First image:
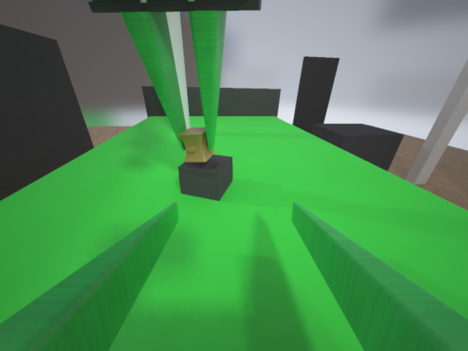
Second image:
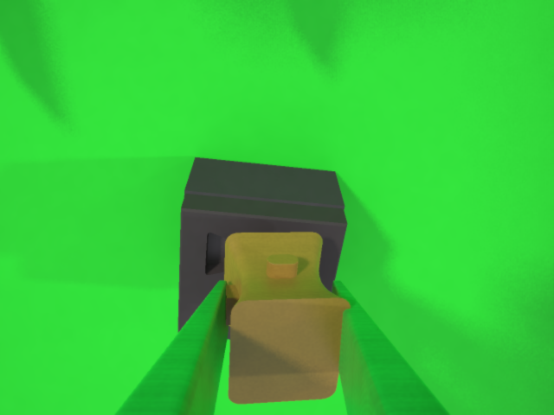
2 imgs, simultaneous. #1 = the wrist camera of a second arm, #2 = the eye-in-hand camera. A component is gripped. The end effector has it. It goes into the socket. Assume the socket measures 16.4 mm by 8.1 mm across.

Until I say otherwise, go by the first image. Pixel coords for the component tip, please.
(201, 160)
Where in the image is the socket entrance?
(213, 165)
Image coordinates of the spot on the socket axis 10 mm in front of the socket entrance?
(213, 157)
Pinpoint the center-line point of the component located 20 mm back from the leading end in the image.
(198, 144)
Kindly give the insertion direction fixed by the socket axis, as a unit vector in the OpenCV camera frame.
[-0.02, 0.89, 0.45]
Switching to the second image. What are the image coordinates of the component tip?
(269, 269)
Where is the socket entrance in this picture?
(218, 255)
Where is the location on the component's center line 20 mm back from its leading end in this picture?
(278, 311)
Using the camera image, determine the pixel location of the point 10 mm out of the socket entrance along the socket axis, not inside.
(215, 274)
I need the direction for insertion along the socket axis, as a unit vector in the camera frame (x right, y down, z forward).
[-0.02, -0.49, 0.87]
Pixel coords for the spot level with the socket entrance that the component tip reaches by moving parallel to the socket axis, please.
(269, 262)
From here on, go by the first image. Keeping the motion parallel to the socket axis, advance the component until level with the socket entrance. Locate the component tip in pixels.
(201, 163)
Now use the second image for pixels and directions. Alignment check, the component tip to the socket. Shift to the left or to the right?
left
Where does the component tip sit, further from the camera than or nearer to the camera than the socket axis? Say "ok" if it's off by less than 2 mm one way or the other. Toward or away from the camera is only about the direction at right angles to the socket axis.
ok
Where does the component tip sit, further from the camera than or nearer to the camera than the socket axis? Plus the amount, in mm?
1.4 mm further
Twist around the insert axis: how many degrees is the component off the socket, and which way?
3°, counterclockwise
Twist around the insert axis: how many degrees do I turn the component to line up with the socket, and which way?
3°, clockwise
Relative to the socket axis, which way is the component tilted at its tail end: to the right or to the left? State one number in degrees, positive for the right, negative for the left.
+7
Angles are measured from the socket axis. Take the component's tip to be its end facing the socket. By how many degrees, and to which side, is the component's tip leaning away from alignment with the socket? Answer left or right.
7 degrees, left
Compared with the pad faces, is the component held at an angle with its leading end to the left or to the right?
left
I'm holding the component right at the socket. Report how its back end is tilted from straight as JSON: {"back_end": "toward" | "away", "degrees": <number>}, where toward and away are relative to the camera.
{"back_end": "toward", "degrees": 2}
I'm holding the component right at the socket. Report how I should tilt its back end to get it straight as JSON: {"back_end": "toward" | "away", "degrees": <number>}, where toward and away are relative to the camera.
{"back_end": "away", "degrees": 2}
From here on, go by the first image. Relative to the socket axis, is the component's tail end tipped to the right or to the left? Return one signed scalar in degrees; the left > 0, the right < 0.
+7
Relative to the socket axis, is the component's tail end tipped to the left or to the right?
left
